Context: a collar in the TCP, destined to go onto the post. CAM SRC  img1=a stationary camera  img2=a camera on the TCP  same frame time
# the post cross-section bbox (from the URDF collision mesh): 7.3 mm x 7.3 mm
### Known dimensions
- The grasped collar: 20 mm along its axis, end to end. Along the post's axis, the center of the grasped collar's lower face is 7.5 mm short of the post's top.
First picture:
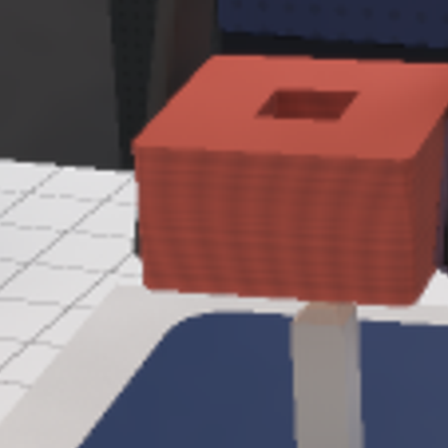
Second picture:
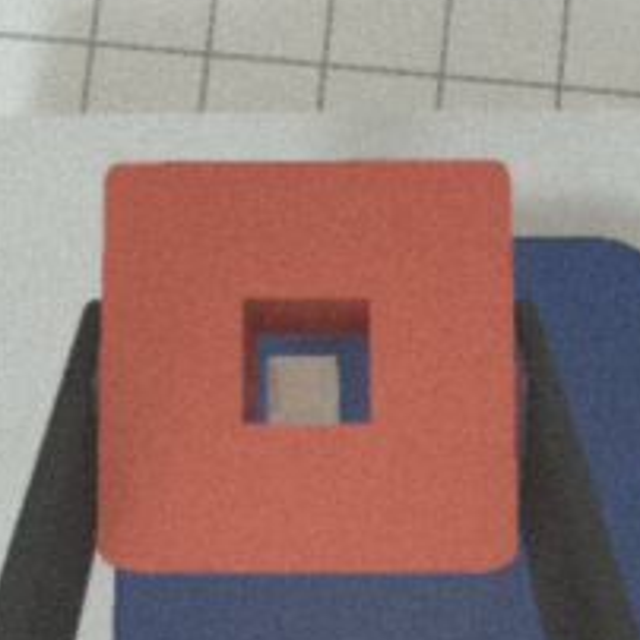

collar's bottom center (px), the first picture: (313, 246)
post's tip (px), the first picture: (323, 303)
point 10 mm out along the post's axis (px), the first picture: (320, 233)
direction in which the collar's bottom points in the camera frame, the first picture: [0.05, 0.90, 0.44]
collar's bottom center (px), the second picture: (312, 391)
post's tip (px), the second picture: (300, 388)
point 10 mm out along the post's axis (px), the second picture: (297, 374)
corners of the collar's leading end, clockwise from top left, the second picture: (134, 215), (492, 213), (497, 572), (129, 573)
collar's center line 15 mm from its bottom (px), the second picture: (308, 368)
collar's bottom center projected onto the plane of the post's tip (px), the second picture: (315, 400)
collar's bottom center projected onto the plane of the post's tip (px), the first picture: (315, 298)
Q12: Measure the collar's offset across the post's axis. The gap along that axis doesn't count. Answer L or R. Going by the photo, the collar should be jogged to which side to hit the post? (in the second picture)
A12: L
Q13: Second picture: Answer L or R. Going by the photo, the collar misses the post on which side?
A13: R
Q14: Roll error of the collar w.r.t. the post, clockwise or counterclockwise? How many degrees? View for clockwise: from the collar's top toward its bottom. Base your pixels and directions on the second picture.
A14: 0°
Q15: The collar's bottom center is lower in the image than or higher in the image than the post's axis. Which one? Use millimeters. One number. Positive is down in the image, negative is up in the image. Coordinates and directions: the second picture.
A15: 1
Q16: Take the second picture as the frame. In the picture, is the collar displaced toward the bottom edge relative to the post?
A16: Yes
